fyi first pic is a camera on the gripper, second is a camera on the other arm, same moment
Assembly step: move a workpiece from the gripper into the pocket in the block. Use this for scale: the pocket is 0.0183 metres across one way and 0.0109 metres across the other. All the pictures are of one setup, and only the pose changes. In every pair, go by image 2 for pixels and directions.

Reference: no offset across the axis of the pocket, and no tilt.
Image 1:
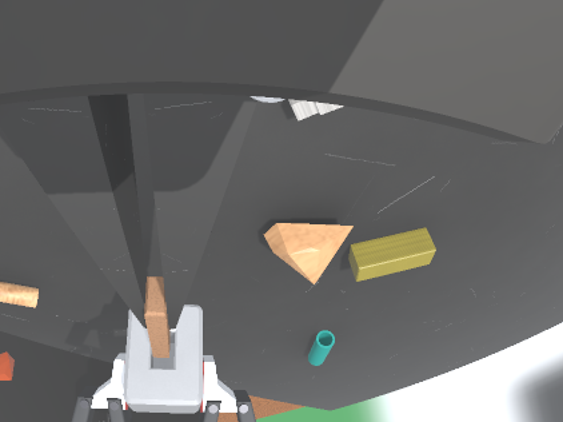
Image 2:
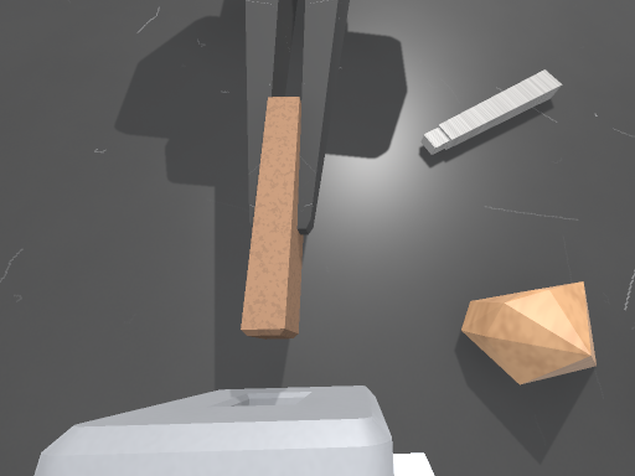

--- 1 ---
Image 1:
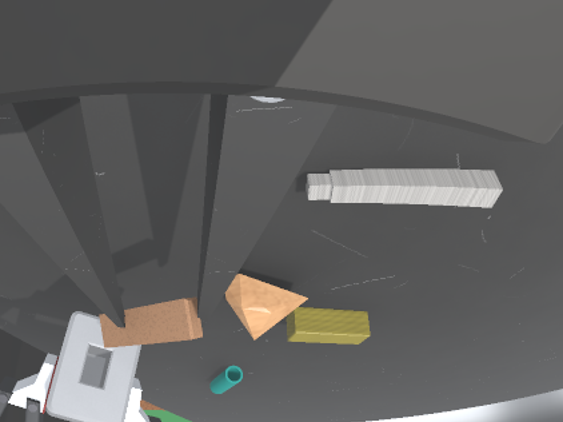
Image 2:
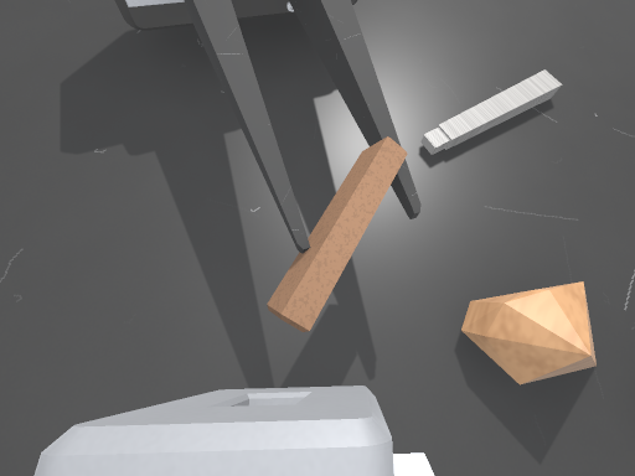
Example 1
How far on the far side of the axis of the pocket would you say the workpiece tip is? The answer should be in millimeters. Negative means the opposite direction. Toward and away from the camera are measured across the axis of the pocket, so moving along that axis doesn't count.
13.5
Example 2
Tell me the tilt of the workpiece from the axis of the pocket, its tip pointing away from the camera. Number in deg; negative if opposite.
7
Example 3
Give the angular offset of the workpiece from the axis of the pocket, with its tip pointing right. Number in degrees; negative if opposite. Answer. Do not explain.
-29
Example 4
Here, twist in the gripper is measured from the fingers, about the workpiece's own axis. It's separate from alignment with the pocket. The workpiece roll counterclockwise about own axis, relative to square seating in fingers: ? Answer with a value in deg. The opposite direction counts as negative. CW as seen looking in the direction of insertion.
16
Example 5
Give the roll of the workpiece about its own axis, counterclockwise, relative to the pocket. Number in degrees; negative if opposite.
29

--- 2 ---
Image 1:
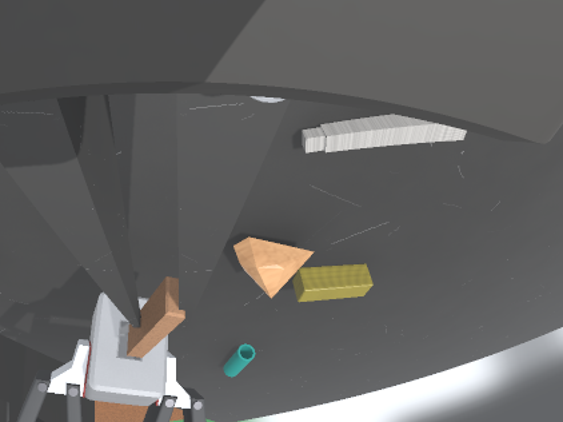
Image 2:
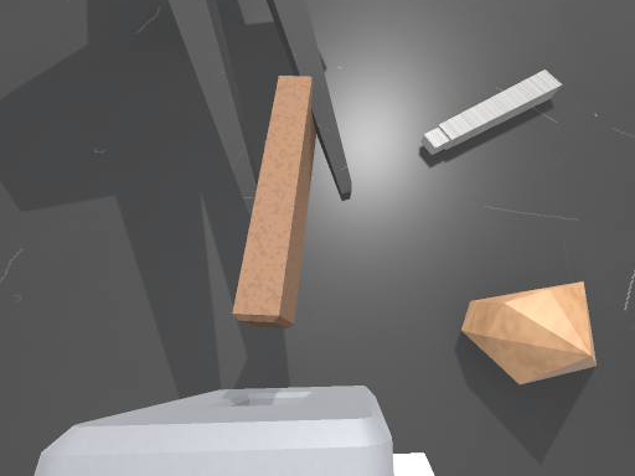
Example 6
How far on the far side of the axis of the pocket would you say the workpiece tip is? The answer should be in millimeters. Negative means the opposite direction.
-4.7
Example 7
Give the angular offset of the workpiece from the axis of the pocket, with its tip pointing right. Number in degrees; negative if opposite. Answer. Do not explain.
-4
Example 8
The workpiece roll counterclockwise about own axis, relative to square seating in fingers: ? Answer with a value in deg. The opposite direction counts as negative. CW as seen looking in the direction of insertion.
0
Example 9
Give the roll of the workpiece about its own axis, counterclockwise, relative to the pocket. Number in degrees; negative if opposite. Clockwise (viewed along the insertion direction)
0
